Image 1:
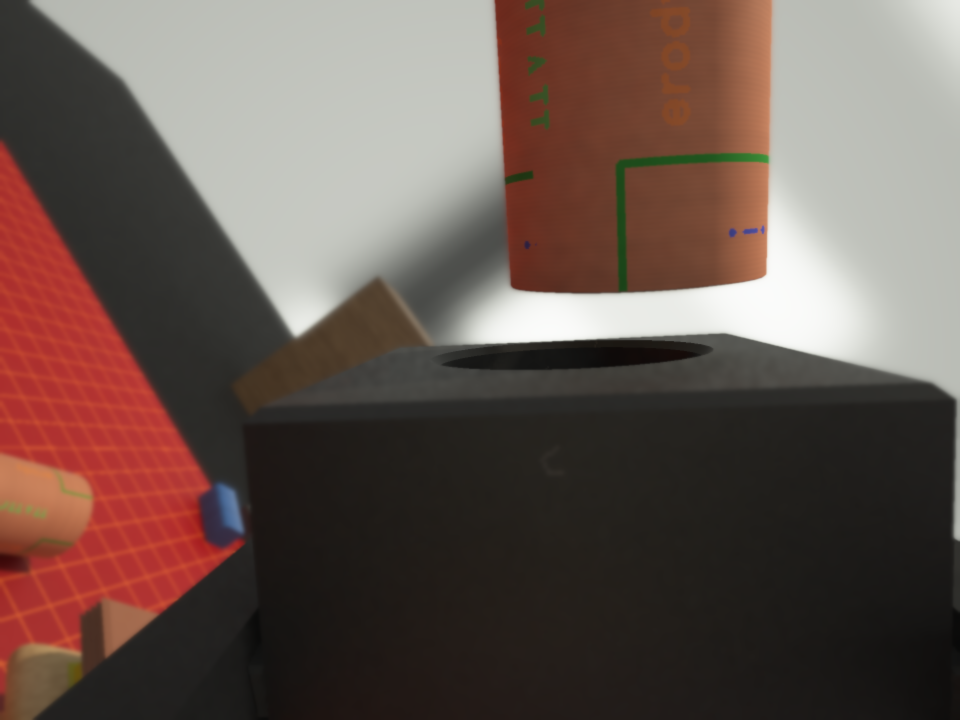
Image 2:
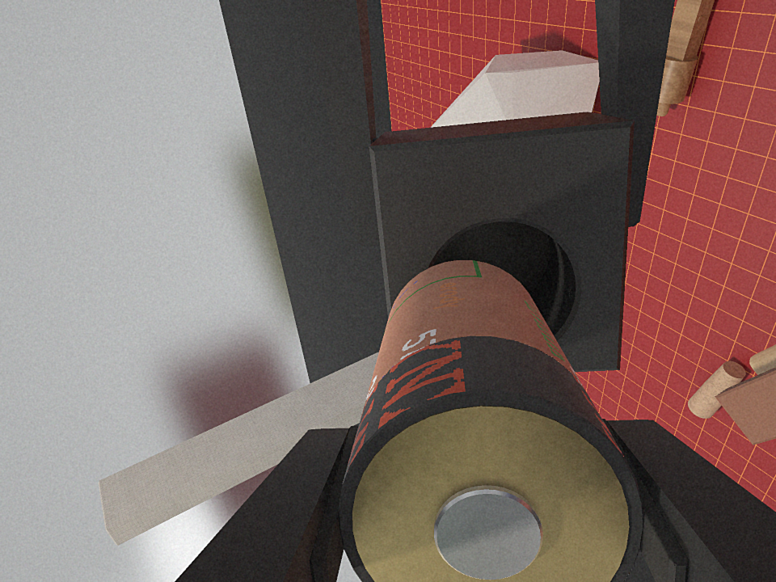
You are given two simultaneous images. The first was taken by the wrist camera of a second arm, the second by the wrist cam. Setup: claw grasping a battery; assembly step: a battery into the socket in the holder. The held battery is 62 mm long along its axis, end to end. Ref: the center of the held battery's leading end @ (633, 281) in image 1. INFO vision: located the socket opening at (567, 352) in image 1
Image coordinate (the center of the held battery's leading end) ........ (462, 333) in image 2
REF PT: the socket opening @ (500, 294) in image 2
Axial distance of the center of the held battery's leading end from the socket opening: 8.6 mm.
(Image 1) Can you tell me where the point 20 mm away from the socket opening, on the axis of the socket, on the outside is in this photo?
(561, 194)
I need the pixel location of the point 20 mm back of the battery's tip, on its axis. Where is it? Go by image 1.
(630, 125)
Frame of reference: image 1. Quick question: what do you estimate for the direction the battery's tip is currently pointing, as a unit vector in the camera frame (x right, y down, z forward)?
[0.07, 0.98, 0.19]
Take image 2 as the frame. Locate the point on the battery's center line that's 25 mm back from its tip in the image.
(468, 383)
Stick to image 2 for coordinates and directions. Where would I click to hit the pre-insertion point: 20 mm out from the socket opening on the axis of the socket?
(512, 332)
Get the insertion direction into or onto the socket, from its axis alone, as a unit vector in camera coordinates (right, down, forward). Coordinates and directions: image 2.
[0.09, -0.36, 0.93]
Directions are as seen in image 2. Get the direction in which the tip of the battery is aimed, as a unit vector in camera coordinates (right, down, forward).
[0.09, -0.27, 0.96]
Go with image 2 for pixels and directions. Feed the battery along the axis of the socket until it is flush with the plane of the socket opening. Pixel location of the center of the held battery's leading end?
(461, 317)
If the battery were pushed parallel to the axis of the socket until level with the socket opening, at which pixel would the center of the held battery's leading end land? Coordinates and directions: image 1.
(635, 345)
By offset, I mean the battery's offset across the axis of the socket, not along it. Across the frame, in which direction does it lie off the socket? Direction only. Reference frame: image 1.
right
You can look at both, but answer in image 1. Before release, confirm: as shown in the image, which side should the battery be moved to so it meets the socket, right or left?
Left
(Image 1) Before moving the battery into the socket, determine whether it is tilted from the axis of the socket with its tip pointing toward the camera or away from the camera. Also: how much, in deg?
5° away
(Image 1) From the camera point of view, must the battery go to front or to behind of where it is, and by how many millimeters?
To front, 5.9 mm
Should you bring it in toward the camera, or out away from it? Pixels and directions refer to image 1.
In toward the camera
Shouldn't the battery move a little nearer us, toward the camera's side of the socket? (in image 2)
Yes
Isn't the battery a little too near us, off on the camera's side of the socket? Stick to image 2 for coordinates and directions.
No
